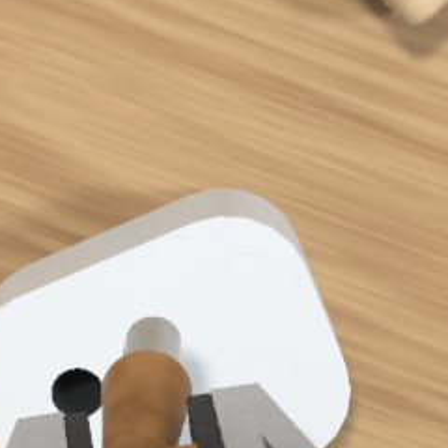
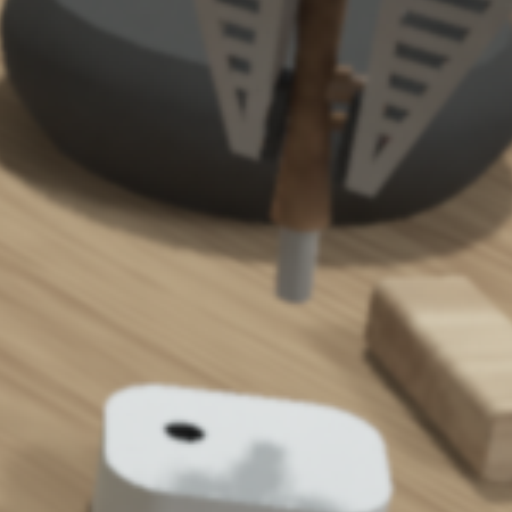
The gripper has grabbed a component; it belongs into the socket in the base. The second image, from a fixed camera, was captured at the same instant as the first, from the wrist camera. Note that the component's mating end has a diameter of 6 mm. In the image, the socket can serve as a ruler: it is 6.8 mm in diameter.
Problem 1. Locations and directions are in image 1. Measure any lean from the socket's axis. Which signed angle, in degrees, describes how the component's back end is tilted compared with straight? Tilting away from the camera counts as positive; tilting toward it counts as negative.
+5°
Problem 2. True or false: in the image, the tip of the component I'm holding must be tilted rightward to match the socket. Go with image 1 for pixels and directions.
False
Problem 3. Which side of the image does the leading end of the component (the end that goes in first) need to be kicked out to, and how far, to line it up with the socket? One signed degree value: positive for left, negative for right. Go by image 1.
2°
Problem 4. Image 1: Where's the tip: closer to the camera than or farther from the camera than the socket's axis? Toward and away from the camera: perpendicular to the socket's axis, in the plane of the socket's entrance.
closer
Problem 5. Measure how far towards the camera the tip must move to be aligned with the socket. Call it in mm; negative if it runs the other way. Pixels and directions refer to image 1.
-14.8
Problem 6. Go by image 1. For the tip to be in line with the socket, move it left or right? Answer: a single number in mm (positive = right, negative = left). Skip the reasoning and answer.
-8.0
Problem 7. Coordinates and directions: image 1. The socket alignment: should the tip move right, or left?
left
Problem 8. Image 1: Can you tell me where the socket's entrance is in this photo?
[77, 393]
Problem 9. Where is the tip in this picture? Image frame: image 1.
[153, 341]
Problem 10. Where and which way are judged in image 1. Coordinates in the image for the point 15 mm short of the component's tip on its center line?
[145, 398]
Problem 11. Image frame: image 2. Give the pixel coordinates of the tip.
[292, 294]
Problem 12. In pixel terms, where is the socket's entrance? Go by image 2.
[184, 432]
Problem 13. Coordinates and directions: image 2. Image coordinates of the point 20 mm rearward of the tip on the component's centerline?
[304, 179]
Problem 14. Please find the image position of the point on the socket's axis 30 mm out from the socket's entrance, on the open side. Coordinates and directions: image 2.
[211, 257]
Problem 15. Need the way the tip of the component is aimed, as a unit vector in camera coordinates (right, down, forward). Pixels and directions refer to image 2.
[-0.03, 0.92, 0.38]
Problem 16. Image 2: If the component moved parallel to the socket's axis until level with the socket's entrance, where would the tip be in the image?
[273, 415]
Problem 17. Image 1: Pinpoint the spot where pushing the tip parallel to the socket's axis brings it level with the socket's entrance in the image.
[155, 286]
